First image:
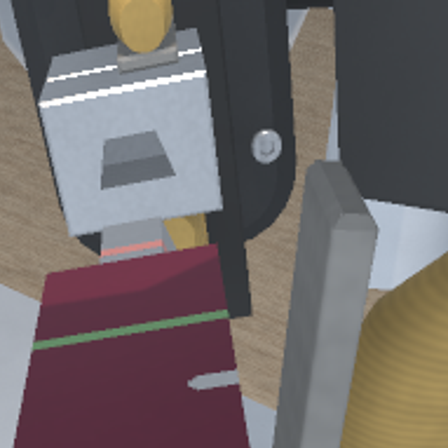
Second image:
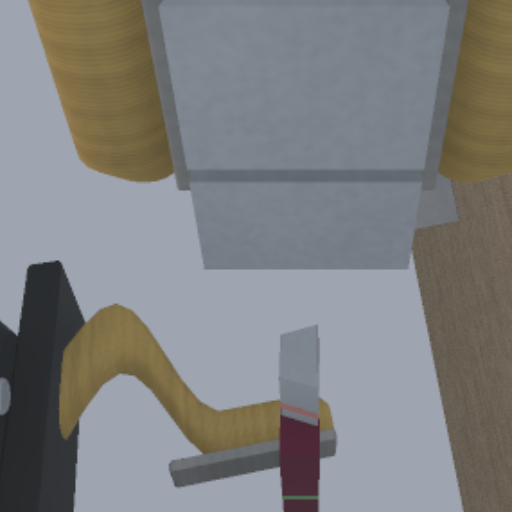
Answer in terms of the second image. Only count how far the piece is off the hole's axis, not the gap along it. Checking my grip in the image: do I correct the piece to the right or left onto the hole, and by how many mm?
Right, 1.0 mm
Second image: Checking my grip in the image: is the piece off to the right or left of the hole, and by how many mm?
Left, 1.0 mm
